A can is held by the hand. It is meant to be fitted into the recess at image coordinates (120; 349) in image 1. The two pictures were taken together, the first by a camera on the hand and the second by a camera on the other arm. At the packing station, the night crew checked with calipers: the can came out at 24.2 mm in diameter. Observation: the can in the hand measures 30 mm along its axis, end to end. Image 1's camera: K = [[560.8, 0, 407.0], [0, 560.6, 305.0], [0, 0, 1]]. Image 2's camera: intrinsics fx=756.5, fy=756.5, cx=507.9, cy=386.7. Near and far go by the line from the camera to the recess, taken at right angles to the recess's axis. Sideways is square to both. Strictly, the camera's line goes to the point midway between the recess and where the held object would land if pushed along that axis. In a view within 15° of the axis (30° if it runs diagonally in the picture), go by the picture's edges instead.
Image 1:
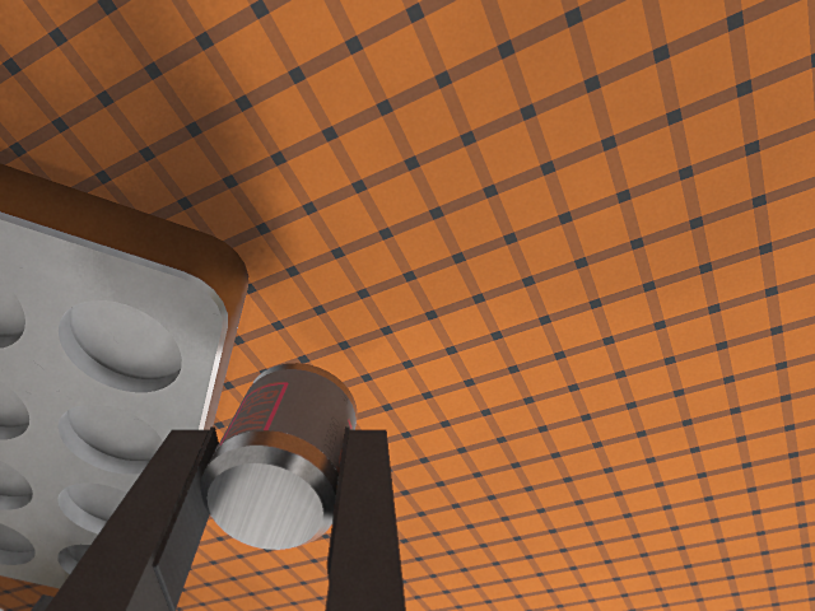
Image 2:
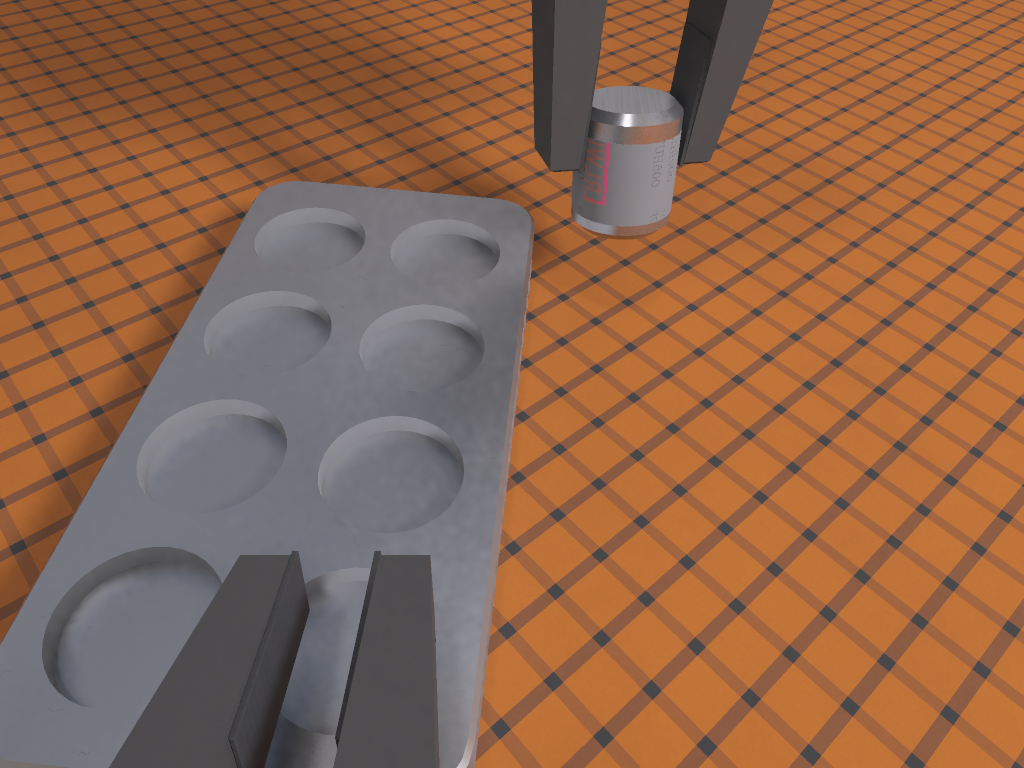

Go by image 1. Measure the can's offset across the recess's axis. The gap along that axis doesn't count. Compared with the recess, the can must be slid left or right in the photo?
Left
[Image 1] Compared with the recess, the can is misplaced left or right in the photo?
Right
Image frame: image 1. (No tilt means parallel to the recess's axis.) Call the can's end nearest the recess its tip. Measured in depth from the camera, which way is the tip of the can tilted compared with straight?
Away from the camera
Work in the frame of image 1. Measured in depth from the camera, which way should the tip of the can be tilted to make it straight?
Toward the camera
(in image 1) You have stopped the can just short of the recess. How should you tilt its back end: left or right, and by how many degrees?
Right, 5°
